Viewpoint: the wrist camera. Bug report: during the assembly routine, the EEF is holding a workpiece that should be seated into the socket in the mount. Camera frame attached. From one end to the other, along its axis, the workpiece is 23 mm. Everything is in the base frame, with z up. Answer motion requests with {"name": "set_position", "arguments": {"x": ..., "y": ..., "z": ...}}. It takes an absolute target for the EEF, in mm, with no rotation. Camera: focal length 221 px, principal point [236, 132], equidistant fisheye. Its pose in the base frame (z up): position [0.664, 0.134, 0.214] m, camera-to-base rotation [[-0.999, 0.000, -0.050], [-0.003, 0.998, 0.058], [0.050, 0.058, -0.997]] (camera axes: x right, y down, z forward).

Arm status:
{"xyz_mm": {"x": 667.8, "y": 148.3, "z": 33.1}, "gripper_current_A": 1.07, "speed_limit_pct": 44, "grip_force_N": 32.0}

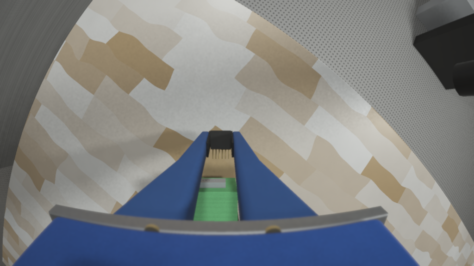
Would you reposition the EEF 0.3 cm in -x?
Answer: {"name": "set_position", "arguments": {"x": 664.8, "y": 148.3, "z": 33.1}}

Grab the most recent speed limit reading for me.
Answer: 44%
